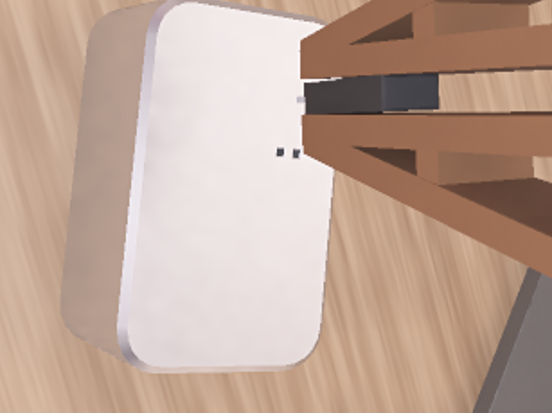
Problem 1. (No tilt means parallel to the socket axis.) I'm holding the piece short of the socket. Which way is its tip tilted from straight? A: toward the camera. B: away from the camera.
B
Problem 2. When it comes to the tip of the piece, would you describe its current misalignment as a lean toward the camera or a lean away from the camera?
Away
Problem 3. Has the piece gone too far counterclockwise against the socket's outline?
Yes
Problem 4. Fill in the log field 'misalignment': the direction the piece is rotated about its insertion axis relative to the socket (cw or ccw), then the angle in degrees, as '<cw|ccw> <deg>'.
ccw 8
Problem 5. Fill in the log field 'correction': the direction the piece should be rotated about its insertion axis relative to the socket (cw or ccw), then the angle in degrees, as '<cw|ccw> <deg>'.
cw 8
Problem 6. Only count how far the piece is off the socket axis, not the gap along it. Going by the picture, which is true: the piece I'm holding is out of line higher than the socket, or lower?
higher
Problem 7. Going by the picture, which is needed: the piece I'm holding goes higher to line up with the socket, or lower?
lower
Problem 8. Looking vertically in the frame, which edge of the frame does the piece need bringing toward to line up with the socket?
The bottom edge
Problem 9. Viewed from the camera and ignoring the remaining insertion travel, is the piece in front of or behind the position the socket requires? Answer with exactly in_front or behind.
in_front
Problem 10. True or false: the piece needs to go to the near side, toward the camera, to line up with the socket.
False
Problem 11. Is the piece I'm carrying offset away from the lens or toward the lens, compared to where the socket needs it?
It's offset toward the lens.
